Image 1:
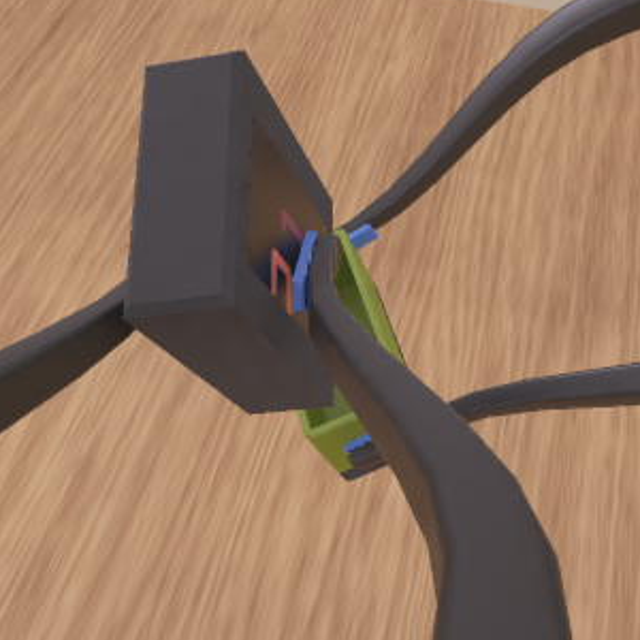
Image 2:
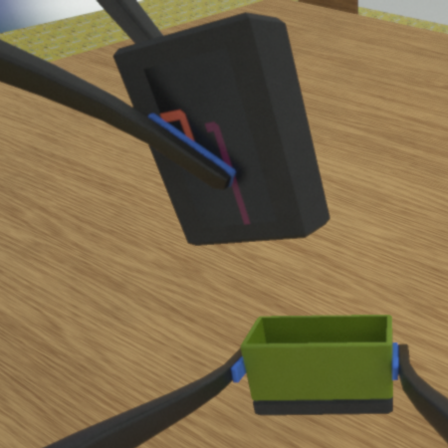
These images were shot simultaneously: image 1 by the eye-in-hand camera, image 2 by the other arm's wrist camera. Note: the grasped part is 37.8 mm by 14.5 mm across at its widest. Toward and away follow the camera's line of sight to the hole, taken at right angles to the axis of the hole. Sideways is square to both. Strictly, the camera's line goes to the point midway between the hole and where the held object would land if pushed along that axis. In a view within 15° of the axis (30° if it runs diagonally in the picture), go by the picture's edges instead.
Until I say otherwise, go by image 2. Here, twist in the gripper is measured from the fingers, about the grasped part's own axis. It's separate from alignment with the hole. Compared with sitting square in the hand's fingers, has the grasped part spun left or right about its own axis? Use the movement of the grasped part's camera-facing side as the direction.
right

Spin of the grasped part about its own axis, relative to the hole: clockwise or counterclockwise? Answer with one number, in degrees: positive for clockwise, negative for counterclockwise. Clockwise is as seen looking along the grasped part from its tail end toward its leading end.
18

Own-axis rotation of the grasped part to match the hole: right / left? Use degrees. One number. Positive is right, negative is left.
18

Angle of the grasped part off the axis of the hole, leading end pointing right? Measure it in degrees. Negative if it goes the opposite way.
8

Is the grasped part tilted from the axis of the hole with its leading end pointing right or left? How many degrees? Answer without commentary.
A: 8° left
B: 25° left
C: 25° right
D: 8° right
D
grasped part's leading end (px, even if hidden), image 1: (294, 306)
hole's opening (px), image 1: (325, 326)
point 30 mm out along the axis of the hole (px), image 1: (271, 248)
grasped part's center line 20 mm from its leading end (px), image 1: (254, 258)
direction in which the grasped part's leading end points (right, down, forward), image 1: [0.21, 0.38, 0.90]
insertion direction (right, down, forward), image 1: [0.26, 0.50, 0.83]
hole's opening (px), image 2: (320, 329)
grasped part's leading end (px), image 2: (260, 235)
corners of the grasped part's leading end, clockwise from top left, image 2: (195, 245), (222, 233), (325, 224), (305, 238)
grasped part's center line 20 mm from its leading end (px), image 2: (235, 157)
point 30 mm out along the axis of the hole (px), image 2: (310, 233)
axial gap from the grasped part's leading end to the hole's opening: 29.7 mm
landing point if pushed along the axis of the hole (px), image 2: (275, 330)
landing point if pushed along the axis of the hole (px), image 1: (347, 380)
